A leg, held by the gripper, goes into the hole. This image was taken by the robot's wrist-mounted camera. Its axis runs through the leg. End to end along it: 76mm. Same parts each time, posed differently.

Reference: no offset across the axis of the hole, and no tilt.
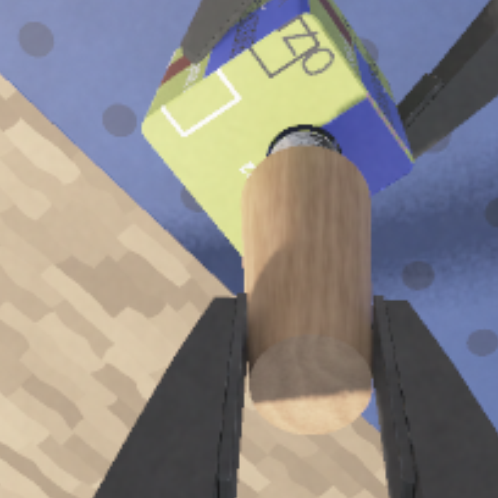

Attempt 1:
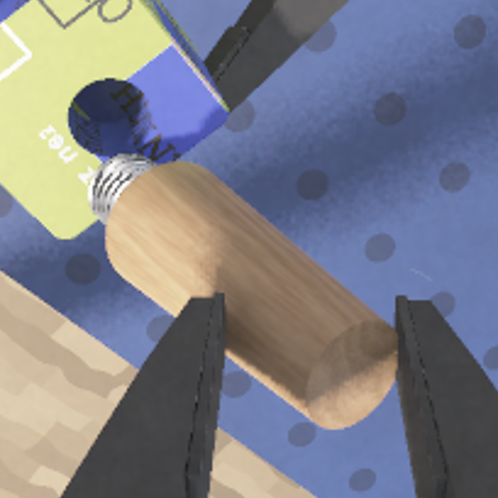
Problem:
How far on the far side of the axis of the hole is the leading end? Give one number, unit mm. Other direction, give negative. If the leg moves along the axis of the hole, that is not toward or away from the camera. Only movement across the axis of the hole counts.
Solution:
14.2
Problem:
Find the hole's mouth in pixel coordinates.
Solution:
(110, 118)
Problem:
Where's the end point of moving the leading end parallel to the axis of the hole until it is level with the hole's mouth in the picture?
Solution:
(121, 182)
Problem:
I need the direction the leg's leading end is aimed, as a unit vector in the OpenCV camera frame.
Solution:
[-0.57, -0.33, 0.75]

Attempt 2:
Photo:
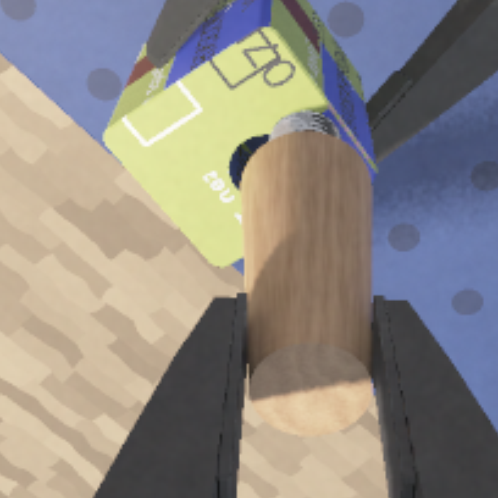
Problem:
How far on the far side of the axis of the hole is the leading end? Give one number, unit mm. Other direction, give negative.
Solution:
-6.8
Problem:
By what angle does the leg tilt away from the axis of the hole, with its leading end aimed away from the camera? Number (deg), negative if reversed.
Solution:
0
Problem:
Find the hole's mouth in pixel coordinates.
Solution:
(267, 169)
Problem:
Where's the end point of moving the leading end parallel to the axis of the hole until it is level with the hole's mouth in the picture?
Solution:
(305, 142)
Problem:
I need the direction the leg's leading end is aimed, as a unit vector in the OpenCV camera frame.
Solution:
[0.00, -0.48, 0.88]

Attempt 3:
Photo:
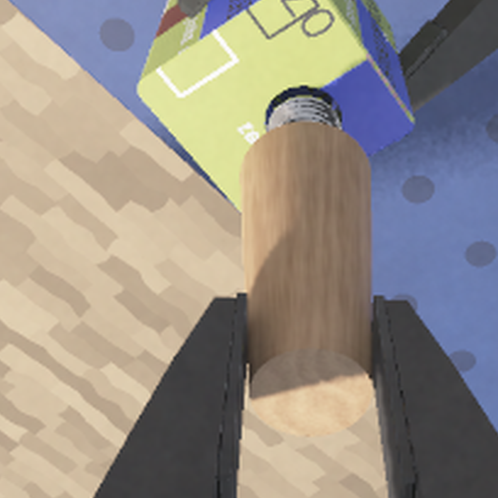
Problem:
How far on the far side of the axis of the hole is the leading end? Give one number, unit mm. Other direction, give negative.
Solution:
0.1
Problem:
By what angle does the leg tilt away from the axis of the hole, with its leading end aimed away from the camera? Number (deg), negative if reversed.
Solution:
0
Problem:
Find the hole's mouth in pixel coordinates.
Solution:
(303, 121)
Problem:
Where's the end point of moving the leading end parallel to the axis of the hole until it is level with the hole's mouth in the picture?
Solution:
(304, 121)
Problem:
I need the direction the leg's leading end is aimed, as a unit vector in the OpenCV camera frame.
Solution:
[0.00, -0.52, 0.85]

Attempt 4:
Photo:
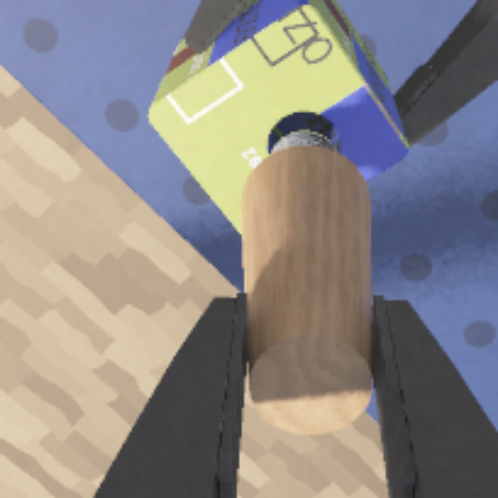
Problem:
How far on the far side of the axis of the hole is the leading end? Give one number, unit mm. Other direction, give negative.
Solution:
-0.2
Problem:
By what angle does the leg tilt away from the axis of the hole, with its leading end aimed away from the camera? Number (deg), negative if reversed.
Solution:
0
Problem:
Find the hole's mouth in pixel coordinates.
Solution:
(303, 145)
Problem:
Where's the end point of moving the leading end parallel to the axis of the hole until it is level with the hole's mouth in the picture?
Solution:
(303, 144)
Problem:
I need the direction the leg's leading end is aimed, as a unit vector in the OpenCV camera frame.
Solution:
[0.00, -0.41, 0.91]

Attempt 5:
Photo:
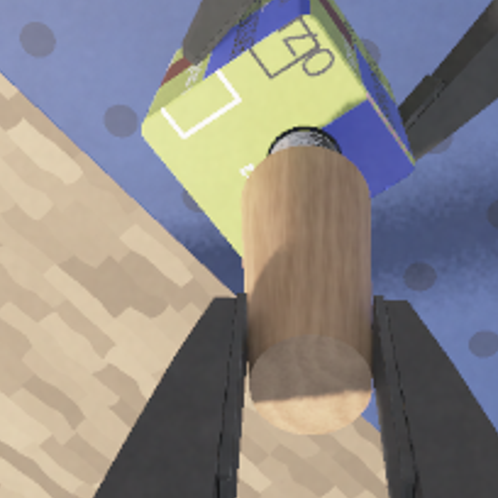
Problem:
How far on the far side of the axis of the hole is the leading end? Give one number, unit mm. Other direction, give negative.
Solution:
0.0
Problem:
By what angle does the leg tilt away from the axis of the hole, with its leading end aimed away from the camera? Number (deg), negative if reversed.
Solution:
0
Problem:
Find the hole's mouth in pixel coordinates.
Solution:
(304, 161)
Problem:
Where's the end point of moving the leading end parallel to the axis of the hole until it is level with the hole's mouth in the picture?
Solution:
(304, 162)
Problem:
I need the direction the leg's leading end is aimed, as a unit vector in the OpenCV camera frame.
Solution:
[0.00, -0.41, 0.91]

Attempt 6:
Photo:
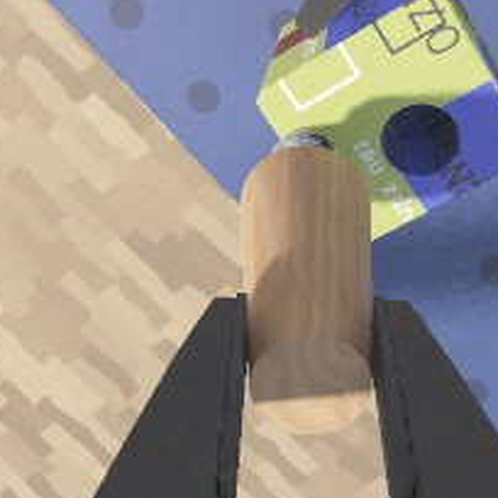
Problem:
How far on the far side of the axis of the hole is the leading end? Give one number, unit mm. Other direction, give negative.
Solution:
5.2
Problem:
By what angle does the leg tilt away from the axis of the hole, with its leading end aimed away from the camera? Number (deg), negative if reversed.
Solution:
1
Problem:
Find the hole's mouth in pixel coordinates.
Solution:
(420, 140)
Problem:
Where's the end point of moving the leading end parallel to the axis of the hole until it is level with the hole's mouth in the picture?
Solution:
(305, 160)
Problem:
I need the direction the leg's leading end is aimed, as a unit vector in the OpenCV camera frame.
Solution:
[0.00, -0.41, 0.91]

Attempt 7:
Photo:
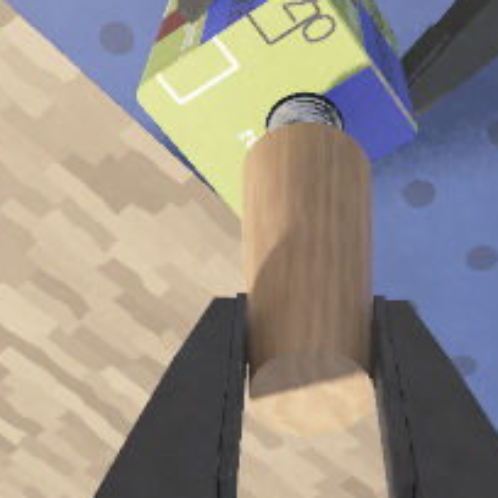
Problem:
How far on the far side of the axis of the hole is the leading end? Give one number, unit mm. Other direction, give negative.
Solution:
0.1
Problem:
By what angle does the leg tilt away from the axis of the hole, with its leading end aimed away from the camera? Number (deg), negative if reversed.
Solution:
0
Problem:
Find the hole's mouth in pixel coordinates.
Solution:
(304, 127)
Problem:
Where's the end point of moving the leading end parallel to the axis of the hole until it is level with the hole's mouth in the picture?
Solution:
(304, 128)
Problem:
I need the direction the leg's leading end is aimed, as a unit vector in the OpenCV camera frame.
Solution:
[0.00, -0.52, 0.85]
